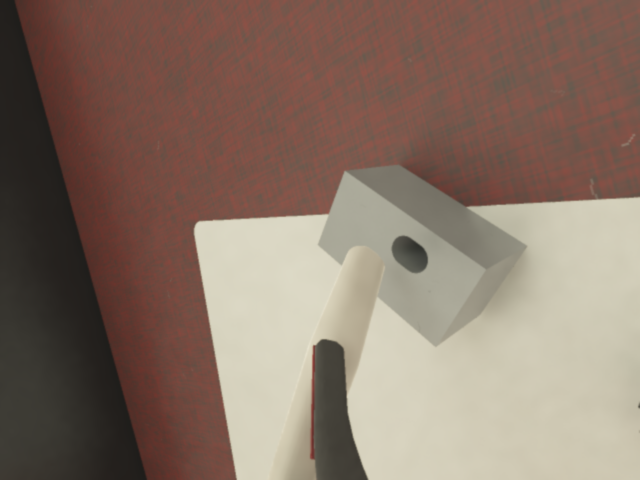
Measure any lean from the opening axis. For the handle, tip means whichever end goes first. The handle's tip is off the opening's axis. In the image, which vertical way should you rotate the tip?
Down
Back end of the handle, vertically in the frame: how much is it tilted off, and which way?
26°, down
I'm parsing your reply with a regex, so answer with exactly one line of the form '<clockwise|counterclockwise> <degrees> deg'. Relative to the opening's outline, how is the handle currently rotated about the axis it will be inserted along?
clockwise 18 deg
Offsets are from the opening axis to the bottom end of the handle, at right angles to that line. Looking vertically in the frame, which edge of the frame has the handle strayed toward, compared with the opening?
The top edge
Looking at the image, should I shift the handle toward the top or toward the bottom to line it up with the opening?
Shift it toward the bottom of the image.
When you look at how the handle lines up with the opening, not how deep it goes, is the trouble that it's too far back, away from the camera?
Yes
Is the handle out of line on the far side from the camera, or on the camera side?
On the far side from the camera, 3.5 mm.
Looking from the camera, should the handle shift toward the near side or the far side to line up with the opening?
Near side
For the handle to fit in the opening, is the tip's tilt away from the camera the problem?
Yes
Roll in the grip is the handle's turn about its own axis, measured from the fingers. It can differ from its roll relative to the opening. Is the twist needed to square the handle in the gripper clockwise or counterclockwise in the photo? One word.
counterclockwise
